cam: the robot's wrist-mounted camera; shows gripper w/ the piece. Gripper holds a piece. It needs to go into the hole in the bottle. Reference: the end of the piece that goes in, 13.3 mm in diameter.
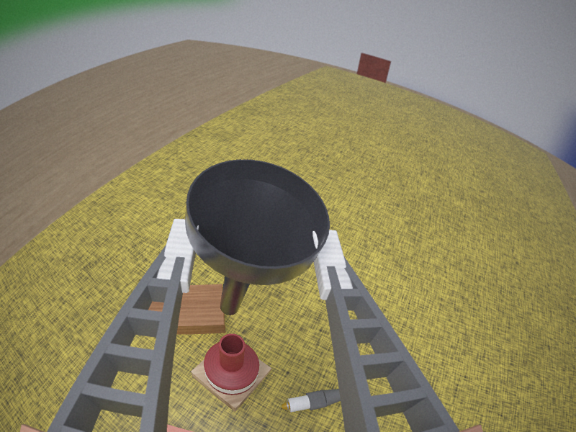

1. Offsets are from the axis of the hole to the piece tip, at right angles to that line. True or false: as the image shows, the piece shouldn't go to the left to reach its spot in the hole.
True
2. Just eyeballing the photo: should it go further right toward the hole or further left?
It should go further right.
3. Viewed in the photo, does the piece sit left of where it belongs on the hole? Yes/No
Yes
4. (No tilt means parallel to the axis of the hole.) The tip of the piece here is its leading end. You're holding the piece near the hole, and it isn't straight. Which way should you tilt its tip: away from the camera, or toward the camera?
toward
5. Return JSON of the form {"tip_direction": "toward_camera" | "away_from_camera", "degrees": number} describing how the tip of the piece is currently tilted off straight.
{"tip_direction": "away_from_camera", "degrees": 8}
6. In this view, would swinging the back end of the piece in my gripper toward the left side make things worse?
No
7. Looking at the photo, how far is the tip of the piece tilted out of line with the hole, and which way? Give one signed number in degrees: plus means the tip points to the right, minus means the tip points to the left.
-7°
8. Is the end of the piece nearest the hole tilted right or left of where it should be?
left
